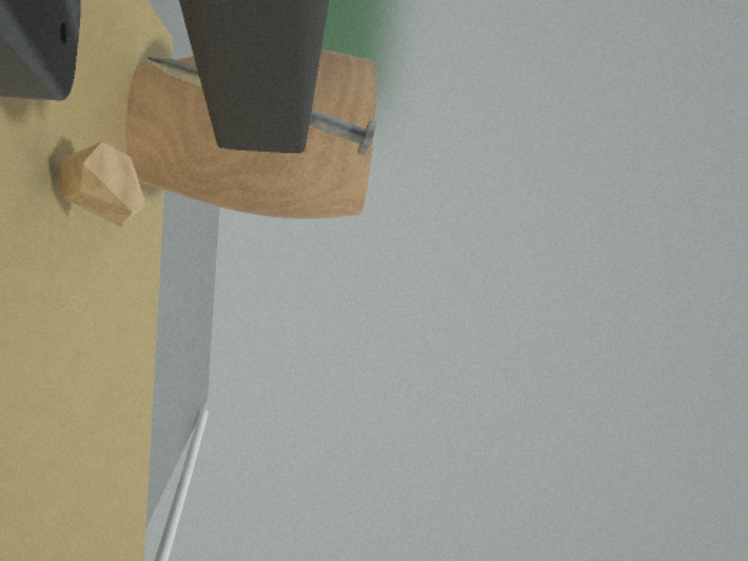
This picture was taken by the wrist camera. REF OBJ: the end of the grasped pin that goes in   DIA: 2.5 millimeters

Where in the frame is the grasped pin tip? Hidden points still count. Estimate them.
[147, 58]

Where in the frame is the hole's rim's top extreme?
[63, 21]

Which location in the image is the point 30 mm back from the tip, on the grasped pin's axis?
[333, 125]

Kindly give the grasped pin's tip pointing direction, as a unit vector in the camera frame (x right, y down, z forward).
[-0.94, -0.33, -0.04]

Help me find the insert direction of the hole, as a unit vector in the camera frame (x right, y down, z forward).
[-1.00, -0.07, 0.03]

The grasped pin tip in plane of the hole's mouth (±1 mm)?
No

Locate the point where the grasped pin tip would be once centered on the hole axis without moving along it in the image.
[144, 38]

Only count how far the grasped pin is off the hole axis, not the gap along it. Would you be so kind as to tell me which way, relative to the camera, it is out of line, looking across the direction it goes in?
Away from the camera

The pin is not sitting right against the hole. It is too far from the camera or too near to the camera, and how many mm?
Too far from the camera, by 2.4 mm.

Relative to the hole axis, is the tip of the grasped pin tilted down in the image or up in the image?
Up

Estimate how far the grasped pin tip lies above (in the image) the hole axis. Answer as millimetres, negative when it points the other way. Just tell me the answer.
-2.8

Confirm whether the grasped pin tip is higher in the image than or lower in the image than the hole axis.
Lower
